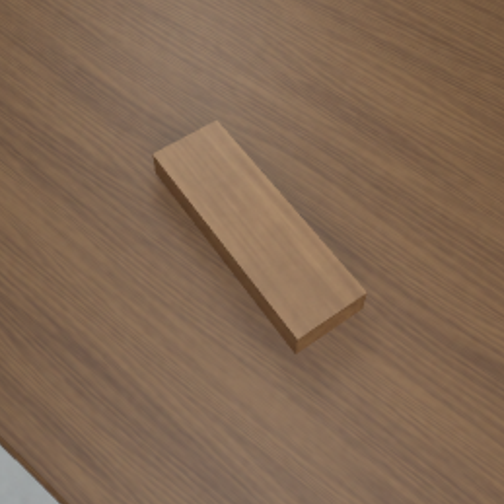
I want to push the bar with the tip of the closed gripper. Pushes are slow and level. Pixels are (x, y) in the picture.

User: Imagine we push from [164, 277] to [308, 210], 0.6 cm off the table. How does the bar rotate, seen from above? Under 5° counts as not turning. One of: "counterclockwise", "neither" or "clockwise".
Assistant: counterclockwise
